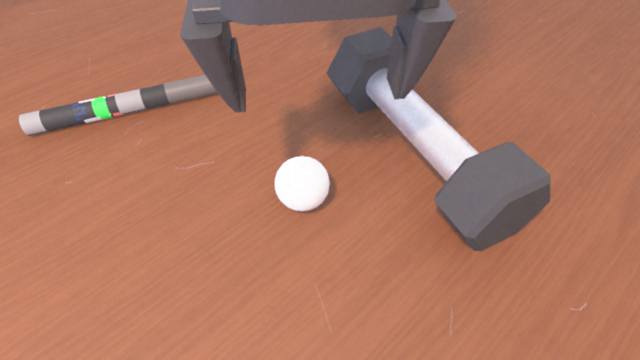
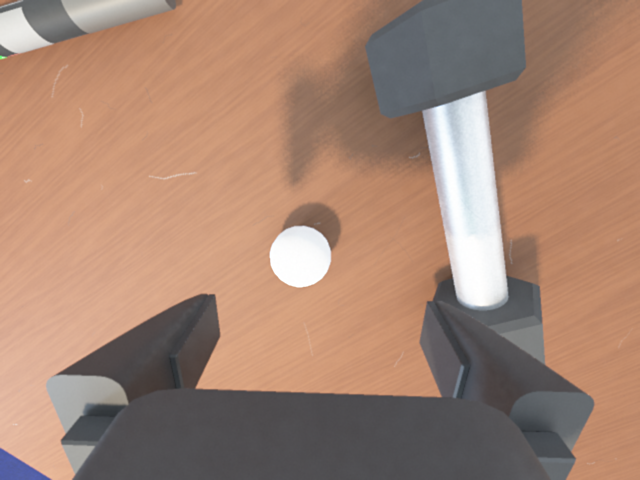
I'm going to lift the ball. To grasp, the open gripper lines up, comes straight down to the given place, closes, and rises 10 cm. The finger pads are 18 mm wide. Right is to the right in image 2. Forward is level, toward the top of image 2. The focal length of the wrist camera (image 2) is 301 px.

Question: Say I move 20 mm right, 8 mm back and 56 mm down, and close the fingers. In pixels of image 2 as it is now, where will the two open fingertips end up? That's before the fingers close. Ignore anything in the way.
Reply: [292, 263] and [426, 267]

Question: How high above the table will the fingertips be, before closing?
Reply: 20 mm

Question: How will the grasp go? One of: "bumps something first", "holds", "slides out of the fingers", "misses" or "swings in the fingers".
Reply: bumps something first

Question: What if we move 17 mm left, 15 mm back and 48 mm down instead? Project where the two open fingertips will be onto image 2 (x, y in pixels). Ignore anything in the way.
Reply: [220, 282] and [357, 286]

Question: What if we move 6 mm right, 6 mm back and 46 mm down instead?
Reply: [263, 269] and [405, 273]
